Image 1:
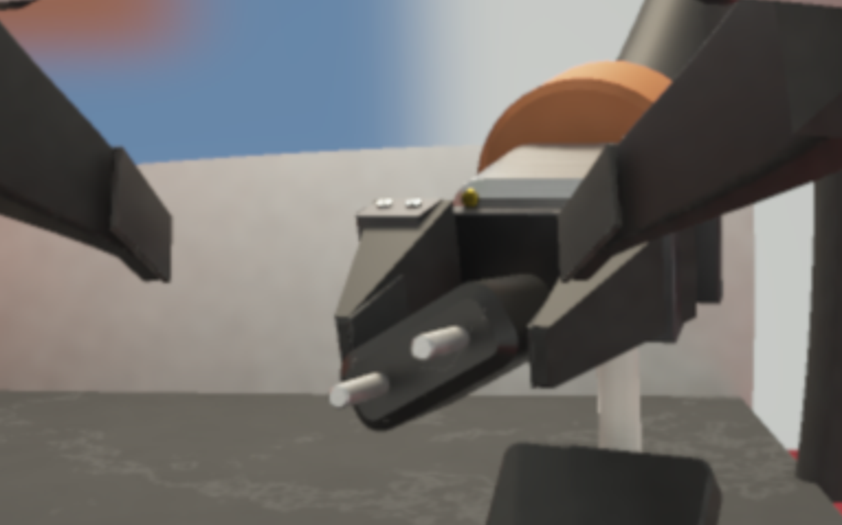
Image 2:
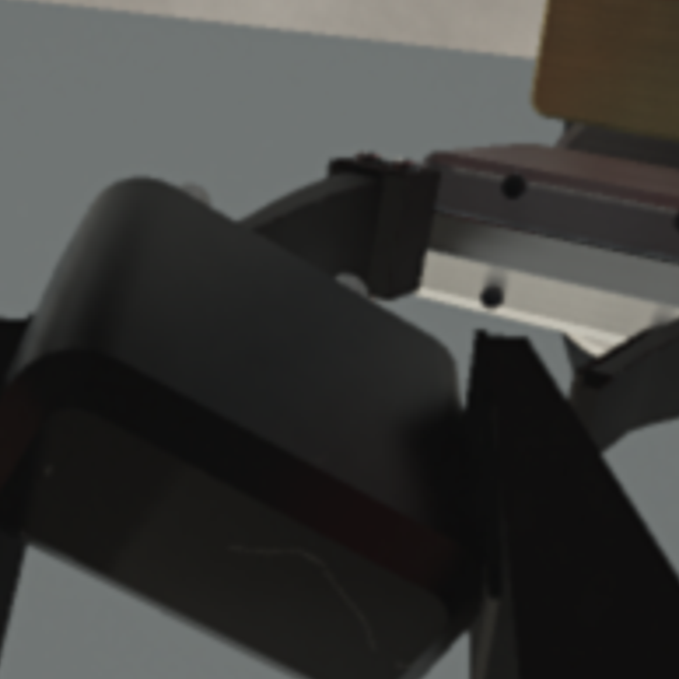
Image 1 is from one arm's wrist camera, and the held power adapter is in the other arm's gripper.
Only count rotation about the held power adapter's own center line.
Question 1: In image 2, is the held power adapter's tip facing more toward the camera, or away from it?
Away
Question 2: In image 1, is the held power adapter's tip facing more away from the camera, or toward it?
Toward
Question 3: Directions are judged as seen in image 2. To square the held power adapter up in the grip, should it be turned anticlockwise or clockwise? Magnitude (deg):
Anticlockwise, 30.9°
